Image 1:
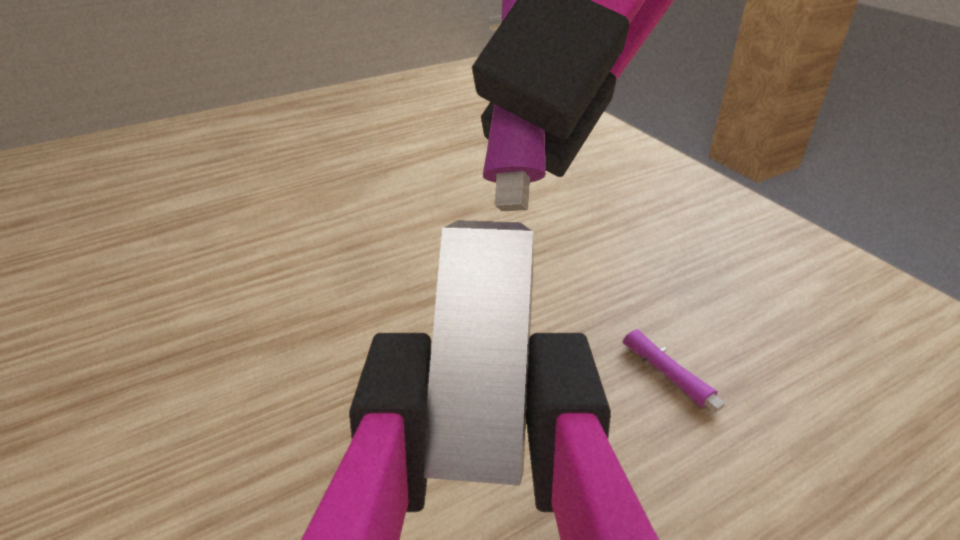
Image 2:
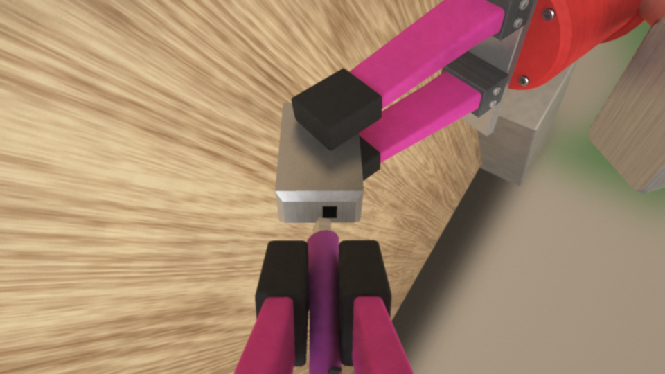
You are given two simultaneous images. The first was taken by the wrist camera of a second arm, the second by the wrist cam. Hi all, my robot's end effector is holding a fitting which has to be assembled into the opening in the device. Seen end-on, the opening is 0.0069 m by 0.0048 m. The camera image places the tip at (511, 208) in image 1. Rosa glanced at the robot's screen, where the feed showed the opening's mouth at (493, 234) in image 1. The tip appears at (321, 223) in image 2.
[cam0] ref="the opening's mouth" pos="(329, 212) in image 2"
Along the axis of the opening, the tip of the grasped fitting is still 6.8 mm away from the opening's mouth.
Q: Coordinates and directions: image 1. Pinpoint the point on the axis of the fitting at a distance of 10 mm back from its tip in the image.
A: (514, 163)

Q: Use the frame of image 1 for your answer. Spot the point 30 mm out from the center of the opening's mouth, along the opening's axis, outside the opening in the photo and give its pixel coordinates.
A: (502, 100)

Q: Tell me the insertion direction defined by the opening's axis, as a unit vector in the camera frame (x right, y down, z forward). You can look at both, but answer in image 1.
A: [-0.07, 0.97, -0.24]

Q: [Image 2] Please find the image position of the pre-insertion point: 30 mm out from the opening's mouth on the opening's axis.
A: (331, 296)

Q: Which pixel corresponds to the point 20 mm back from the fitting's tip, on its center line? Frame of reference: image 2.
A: (323, 281)

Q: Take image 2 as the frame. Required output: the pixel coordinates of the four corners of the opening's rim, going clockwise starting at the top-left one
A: (322, 205), (337, 205), (336, 218), (322, 218)

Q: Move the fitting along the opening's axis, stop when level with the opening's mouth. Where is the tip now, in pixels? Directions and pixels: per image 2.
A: (321, 206)

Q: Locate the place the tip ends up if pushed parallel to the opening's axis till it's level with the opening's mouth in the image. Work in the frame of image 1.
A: (509, 239)

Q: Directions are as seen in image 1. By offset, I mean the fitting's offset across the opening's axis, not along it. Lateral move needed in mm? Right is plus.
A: -3 mm

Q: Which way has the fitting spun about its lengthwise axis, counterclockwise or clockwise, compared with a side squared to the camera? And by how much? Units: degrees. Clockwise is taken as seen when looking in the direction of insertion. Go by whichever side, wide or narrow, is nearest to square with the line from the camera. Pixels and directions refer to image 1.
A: Clockwise, 22 deg

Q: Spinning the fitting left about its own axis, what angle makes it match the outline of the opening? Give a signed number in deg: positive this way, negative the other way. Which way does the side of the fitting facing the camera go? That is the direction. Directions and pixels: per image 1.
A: -18

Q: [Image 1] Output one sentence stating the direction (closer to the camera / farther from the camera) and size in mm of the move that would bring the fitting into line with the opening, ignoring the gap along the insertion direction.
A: Move it 2 mm closer to the camera.

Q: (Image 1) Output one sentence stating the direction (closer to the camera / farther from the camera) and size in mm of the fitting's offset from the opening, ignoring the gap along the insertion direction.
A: The fitting is 2 mm farther from the camera.

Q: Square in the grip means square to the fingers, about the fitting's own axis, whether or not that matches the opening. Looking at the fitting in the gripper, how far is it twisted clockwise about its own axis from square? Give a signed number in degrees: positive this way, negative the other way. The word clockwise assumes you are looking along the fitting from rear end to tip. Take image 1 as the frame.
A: 18

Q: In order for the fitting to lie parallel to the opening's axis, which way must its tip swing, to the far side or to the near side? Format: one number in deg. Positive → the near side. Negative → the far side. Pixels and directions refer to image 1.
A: 1

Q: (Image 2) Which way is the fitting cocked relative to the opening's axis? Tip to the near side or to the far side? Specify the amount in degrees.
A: Far side, 1 deg

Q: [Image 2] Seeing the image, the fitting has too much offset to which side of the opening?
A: The left
